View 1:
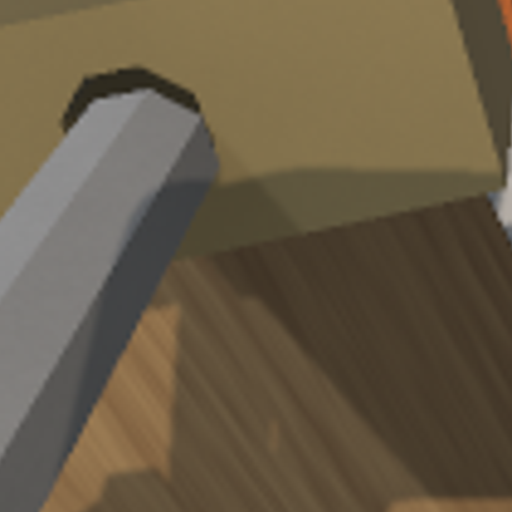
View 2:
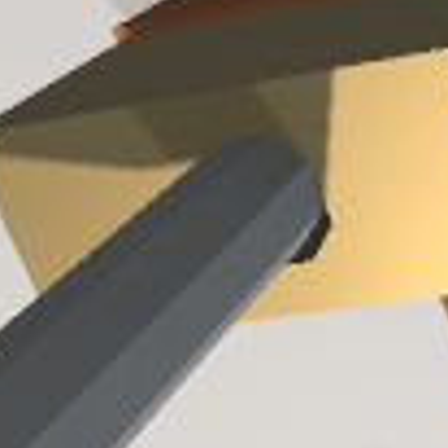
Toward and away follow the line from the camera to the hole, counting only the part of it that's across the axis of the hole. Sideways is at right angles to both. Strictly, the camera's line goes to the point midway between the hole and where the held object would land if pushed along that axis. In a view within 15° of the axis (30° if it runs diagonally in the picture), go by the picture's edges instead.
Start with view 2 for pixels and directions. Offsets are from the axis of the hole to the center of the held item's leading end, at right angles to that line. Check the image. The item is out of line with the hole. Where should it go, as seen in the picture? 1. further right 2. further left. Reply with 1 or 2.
1
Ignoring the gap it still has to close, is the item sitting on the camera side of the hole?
Yes
